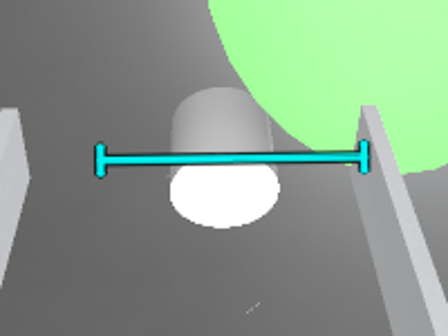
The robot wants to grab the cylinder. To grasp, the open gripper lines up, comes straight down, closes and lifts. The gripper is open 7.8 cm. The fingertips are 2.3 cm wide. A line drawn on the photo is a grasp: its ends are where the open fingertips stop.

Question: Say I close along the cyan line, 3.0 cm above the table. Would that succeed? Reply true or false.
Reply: false
